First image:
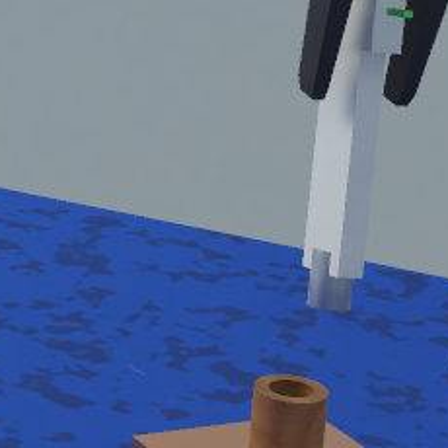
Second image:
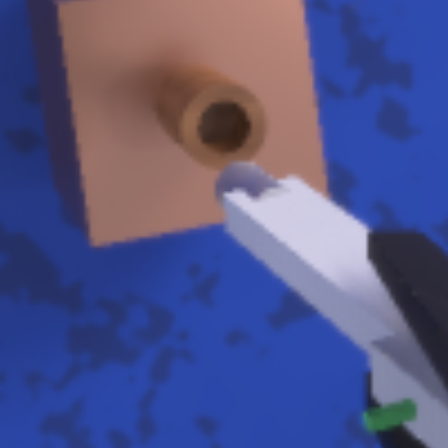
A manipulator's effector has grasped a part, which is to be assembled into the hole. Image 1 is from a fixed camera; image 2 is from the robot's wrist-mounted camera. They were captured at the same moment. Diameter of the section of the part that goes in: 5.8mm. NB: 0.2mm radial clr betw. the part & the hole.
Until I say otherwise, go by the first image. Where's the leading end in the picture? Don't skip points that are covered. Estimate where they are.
x=328, y=307
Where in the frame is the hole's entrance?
x=291, y=388
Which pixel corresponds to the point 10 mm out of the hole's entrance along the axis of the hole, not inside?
x=297, y=319
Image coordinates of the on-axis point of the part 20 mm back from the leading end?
x=343, y=161
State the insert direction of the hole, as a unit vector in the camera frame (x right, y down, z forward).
[-0.05, 0.98, 0.19]
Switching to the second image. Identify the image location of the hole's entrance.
x=224, y=127
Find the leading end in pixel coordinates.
x=238, y=186
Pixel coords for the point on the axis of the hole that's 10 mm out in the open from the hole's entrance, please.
x=253, y=149
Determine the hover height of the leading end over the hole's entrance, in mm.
12.5 mm
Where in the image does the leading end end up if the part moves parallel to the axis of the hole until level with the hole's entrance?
x=203, y=155
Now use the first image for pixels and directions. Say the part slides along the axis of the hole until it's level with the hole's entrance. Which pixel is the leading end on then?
x=320, y=394
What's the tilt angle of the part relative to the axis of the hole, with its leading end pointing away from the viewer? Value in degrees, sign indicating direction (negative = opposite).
-10.5
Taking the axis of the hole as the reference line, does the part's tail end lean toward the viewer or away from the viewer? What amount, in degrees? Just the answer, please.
Away, 10.5°
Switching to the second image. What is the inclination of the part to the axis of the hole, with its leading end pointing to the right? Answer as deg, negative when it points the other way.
-9.1
